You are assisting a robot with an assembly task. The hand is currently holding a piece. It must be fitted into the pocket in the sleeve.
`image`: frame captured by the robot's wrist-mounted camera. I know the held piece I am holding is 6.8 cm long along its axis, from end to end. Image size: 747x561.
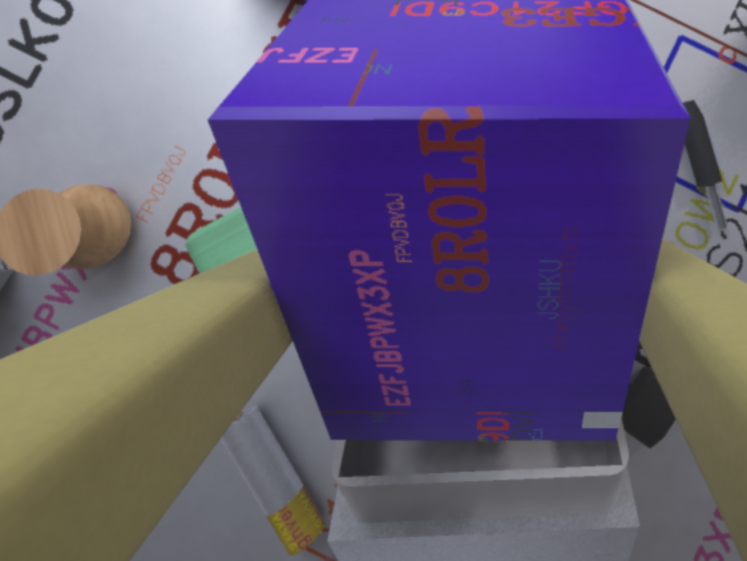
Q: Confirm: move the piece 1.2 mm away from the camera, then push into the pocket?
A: No. Turn the piece 2.2° counterclockwise, as seen from its tail end. Then make that move, and guide it straight in.
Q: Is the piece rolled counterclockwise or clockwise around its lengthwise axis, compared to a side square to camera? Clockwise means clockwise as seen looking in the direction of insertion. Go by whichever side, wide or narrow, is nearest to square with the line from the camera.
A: Clockwise
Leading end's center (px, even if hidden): (478, 323)
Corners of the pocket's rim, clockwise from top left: (380, 260), (579, 253), (622, 465), (338, 477)
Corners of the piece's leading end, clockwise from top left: (387, 242), (578, 241), (608, 437), (338, 437)
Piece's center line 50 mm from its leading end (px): (468, 125)
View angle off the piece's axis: 36.5°
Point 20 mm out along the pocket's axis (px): (476, 286)
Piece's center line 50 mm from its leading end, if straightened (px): (465, 127)
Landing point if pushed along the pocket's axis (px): (480, 349)
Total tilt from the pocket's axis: 0.7°
